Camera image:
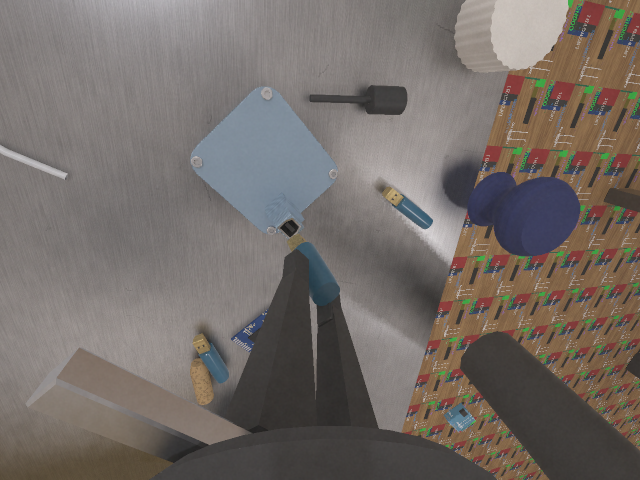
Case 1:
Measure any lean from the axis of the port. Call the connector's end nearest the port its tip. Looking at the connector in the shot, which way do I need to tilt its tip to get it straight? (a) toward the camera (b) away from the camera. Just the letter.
b
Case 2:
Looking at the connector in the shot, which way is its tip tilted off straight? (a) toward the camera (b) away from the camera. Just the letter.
a
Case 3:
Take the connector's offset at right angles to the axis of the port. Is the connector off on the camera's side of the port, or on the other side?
the other side
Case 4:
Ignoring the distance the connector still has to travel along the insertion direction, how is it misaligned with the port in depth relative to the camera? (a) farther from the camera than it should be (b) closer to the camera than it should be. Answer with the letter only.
a
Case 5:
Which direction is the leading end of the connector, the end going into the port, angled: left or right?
left
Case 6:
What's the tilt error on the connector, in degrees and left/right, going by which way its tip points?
3° left
